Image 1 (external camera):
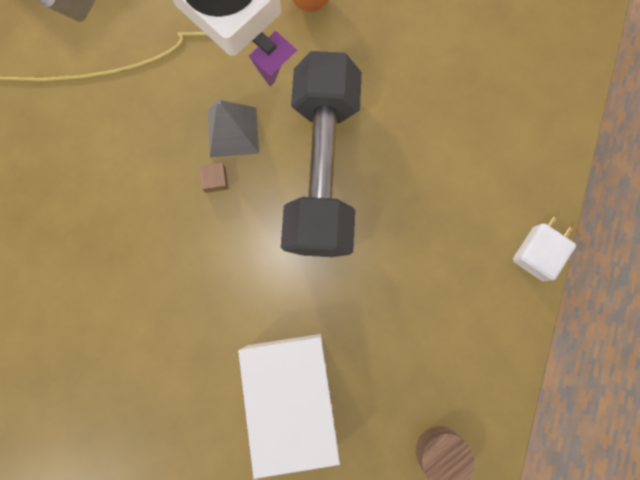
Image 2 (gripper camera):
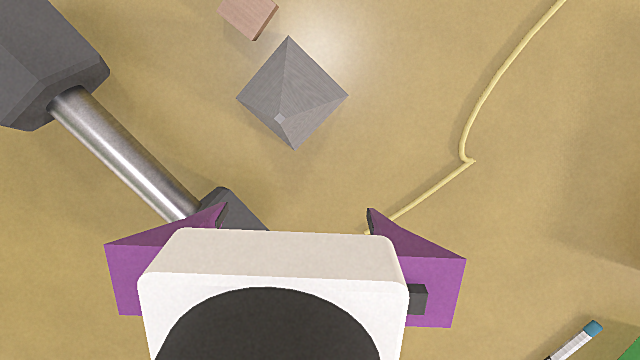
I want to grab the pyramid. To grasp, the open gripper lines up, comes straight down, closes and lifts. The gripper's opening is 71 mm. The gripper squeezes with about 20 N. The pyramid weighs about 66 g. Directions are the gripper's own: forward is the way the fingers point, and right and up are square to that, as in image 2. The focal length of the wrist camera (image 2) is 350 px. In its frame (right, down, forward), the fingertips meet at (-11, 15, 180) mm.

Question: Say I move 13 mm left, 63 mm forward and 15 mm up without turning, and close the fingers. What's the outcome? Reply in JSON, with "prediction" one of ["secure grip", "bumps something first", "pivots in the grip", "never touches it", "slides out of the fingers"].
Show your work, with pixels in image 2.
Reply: Open fingertips: (231, 142) and (338, 147)
Their height above the table: 15 mm
Way in: clear.
The fingers overlap it by 5 mm from their tips.
They meet a corner or a slope.
That's too steep for friction to hold.
Answer: {"prediction": "slides out of the fingers"}
